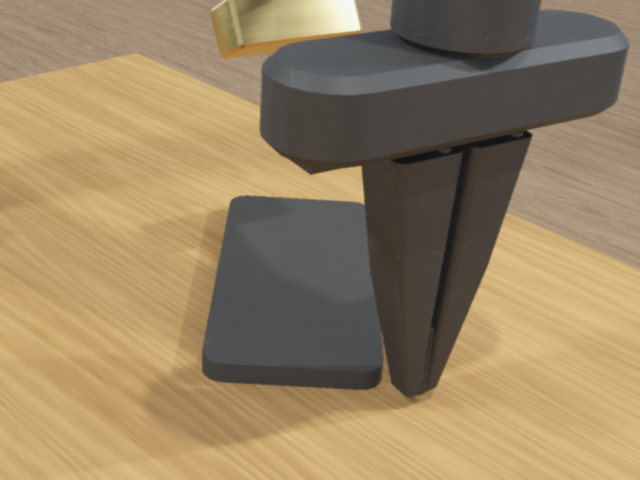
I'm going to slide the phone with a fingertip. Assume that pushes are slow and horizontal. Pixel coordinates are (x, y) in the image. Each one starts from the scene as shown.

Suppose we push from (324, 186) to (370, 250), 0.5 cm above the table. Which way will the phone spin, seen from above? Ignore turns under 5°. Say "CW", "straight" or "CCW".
CW

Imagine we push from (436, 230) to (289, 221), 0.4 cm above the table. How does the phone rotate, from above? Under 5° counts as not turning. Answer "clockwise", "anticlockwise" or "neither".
anticlockwise

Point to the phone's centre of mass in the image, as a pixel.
(296, 279)

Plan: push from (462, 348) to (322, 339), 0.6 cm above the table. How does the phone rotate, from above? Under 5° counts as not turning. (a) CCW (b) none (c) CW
c

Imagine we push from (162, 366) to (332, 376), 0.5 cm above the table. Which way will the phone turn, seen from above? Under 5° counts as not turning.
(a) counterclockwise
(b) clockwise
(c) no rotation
a

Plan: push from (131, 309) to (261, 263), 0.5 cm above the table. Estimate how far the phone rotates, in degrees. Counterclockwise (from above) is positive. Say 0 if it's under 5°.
-17

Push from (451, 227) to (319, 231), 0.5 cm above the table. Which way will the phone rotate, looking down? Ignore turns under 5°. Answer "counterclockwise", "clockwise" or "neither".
counterclockwise

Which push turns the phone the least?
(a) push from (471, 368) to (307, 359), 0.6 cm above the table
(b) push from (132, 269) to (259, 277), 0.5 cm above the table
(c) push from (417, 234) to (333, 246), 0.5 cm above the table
(b)

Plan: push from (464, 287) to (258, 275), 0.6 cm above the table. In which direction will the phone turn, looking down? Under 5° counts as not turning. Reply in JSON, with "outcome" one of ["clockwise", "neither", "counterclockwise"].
{"outcome": "neither"}

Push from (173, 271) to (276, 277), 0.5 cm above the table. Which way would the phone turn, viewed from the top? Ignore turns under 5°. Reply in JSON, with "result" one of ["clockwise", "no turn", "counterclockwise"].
{"result": "no turn"}
